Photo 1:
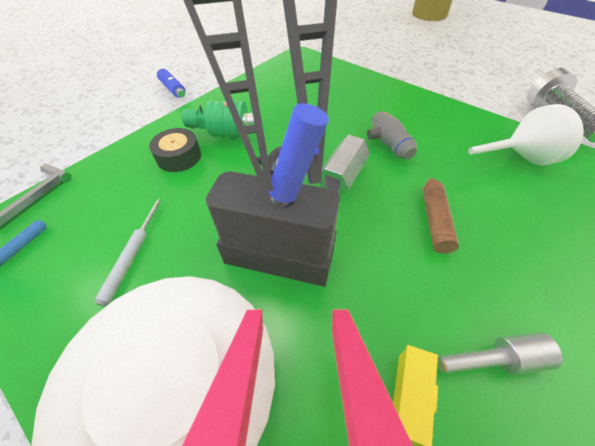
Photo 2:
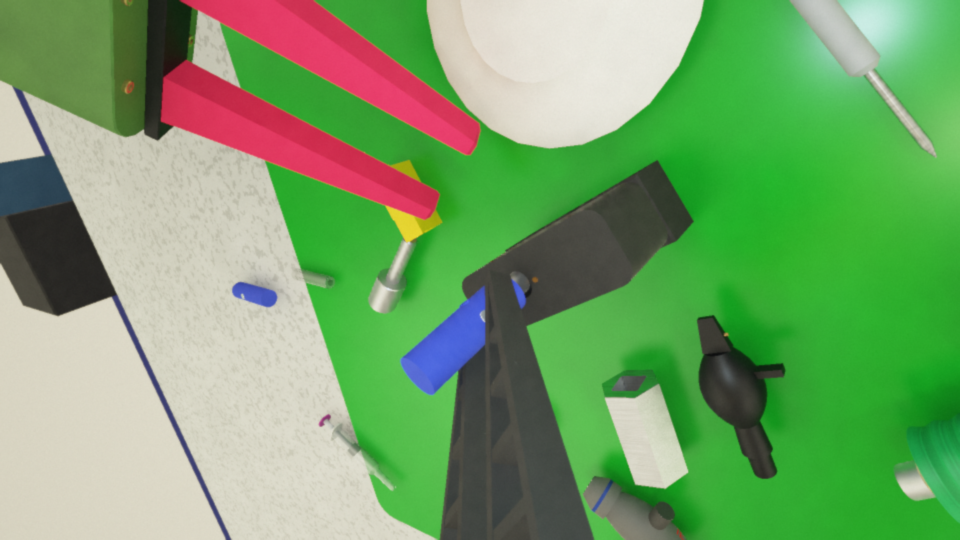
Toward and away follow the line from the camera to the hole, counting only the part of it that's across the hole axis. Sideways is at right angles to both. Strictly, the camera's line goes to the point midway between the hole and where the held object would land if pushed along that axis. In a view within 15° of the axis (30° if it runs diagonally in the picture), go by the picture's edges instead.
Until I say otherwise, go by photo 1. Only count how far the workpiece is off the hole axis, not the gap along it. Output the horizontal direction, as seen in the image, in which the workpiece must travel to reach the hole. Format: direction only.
right

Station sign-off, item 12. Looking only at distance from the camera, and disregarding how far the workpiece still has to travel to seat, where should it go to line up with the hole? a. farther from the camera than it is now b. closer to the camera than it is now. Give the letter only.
a

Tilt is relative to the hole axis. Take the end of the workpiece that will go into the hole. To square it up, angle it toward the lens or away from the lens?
Away from the lens

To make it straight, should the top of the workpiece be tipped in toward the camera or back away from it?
It should be tipped 1.6 degrees in toward the camera.

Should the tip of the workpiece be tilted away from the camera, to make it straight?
Yes

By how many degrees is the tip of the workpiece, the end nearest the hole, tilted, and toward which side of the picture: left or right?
17.8° to the left

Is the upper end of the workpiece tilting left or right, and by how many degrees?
Right, 17.8 degrees
